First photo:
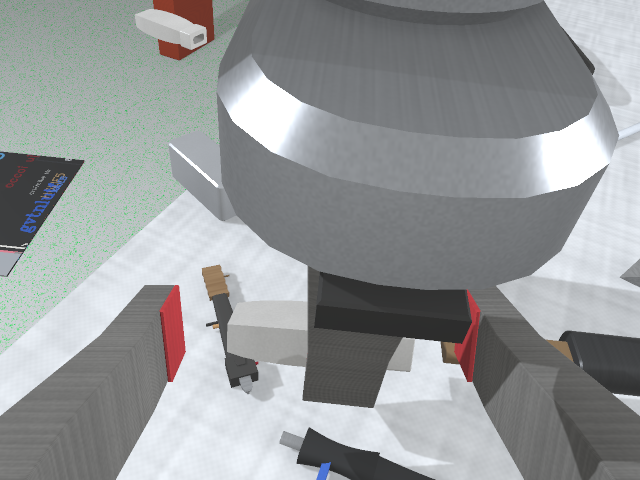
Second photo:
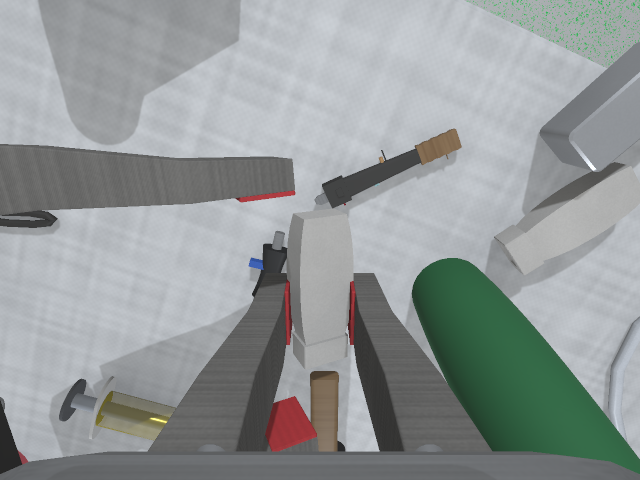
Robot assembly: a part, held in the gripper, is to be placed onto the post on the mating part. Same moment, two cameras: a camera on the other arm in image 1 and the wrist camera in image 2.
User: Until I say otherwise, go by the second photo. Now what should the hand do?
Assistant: Swing the part's rear end 2° closer to the camera, pivoting on its leading end. Turn it 26° clockwise, as seen from its rear end. Move the part 2 mm right and 3 mm farther from the camera. Then guide it straight on.

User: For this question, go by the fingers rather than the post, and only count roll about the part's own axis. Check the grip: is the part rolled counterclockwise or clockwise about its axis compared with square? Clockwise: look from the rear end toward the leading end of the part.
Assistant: counterclockwise

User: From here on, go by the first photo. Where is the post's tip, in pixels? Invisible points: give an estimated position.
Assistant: (443,345)

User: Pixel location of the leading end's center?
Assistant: (409,341)

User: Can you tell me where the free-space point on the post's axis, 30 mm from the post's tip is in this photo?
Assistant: (351,335)

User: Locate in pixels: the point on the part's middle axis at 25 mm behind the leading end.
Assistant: (331,334)

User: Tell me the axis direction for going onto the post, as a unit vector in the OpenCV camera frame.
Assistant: [0.99, 0.11, 0.00]

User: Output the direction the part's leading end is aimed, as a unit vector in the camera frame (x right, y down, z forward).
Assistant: [1.00, 0.08, -0.02]

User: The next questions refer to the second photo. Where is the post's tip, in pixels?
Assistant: (324,375)

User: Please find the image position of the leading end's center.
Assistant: (320,355)

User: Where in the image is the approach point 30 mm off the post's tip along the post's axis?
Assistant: (324,310)

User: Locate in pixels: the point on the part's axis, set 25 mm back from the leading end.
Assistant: (320,297)

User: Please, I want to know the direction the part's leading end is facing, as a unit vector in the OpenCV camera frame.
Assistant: [0.00, 0.95, 0.31]

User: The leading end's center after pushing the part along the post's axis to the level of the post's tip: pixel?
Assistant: (320,379)

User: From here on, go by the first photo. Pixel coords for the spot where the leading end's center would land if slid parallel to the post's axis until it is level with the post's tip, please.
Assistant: (445,345)
